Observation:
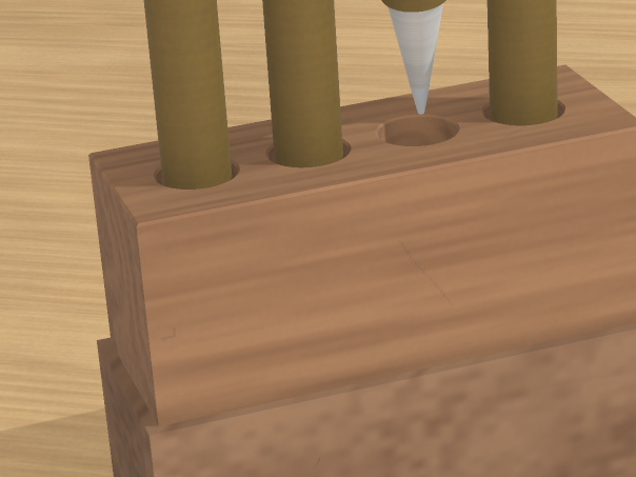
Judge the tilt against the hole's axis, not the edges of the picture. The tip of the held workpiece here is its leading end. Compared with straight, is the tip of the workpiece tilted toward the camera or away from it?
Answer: The tip is tilted 12.9° away from the camera.
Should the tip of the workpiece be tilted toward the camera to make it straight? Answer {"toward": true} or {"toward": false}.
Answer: {"toward": true}
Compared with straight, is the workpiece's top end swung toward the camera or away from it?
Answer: The top end is swung toward the camera.
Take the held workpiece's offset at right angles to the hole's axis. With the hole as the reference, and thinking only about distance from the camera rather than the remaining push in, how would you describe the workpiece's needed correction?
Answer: Closer to the camera
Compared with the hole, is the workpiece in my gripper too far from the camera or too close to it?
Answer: It's too far from the camera.
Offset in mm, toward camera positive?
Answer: -5.2 mm
